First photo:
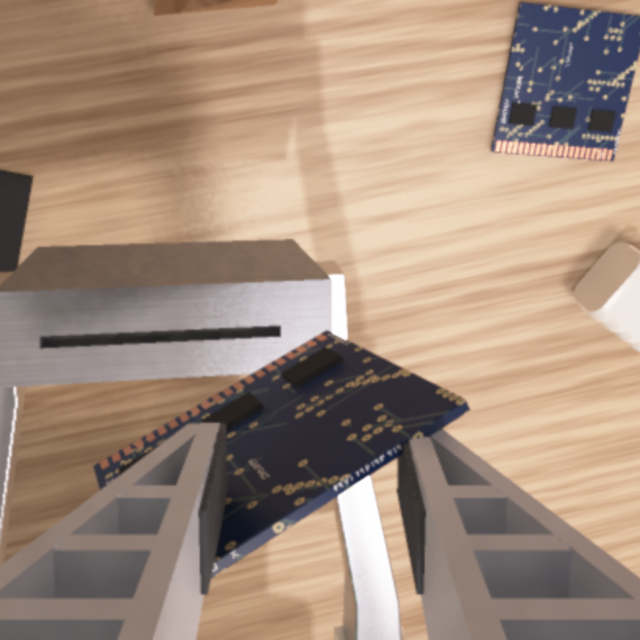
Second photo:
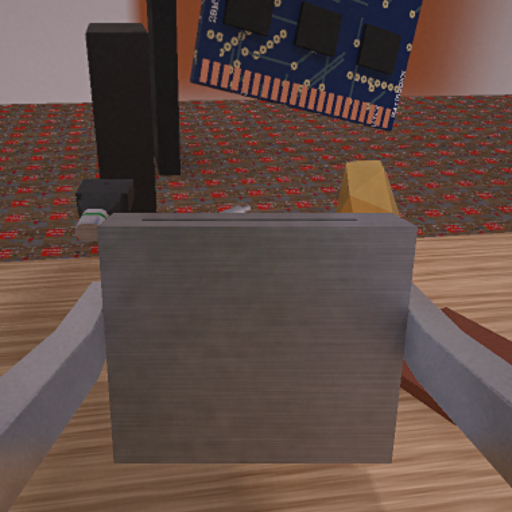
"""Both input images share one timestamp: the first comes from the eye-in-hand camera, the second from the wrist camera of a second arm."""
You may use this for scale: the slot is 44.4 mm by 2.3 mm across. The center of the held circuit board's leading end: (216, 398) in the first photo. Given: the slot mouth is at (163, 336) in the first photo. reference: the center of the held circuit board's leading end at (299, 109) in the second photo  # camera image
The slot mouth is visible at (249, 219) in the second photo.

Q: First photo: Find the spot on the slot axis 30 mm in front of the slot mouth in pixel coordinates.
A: (162, 387)
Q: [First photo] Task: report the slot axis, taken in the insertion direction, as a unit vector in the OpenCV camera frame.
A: [-0.16, -0.12, 0.98]
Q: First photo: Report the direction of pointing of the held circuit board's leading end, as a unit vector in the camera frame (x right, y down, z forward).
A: [-0.33, -0.05, 0.94]
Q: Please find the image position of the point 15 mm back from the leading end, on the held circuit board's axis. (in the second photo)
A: (316, 21)
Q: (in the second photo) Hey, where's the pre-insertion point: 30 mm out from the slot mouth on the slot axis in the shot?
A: (251, 61)
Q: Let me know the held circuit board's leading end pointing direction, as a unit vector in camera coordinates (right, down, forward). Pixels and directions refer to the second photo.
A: [-0.17, 0.95, 0.26]
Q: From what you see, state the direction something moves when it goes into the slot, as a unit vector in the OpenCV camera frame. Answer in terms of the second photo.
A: [0.00, 0.95, 0.32]
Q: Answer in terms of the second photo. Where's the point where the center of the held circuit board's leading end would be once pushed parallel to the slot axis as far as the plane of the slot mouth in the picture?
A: (294, 224)
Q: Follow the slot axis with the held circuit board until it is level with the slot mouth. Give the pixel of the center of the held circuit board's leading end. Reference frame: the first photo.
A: (210, 361)
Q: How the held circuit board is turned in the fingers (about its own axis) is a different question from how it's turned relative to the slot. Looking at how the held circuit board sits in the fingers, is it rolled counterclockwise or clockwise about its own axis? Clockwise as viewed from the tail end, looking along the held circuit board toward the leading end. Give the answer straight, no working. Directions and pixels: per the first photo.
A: Counterclockwise
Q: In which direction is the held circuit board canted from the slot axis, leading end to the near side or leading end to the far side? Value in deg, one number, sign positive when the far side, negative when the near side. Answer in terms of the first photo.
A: +3
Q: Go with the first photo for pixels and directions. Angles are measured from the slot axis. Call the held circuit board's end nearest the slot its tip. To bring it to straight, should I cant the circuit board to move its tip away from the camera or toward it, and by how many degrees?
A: Tip toward the camera, 3°
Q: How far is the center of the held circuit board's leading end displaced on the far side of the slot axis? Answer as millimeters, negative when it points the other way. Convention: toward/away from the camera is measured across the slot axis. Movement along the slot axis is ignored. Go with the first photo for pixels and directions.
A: +5.7
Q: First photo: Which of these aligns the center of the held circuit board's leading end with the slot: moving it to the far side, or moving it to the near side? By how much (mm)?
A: Near side, 5.7 mm
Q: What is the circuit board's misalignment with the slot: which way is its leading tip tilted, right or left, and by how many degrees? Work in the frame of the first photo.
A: Left, 10 degrees
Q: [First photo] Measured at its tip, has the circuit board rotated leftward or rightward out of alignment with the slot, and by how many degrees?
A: Leftward, 10°
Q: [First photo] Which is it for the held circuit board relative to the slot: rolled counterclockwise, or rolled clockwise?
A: Counterclockwise
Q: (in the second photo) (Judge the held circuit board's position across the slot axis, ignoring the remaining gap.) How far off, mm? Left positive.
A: -9.1 mm
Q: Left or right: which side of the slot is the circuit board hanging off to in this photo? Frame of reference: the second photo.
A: right
